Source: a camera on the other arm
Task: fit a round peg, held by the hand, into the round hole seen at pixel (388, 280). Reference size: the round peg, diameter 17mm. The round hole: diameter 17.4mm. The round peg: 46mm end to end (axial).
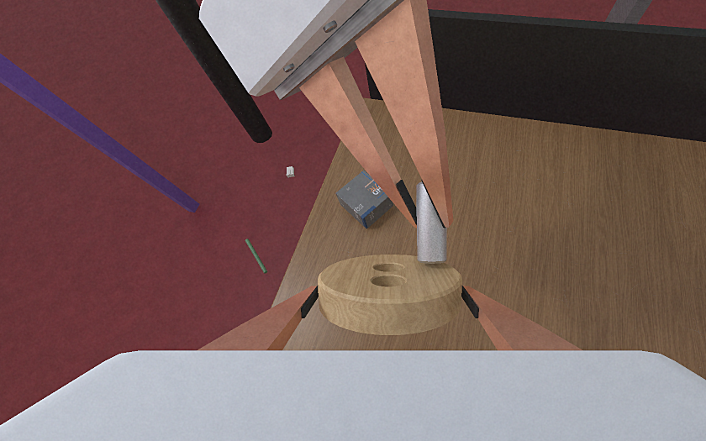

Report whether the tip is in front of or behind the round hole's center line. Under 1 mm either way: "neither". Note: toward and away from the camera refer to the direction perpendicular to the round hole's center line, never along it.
Behind
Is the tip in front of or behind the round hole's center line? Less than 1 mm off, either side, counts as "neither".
Behind
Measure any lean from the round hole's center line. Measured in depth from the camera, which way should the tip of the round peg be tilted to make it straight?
Away from the camera
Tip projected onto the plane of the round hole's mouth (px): (431, 267)
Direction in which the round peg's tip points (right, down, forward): [0.02, 1.00, 0.04]
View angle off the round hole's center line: 70°
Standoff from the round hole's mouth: 3 mm
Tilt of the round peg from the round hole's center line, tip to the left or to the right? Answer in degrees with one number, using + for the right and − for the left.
2
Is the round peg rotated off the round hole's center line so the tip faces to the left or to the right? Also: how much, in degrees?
Right, 2°
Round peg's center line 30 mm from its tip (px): (431, 210)
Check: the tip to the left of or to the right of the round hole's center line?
Right
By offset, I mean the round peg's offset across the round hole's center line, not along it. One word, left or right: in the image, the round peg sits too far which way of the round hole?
right
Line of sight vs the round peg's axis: 83°
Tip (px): (431, 262)
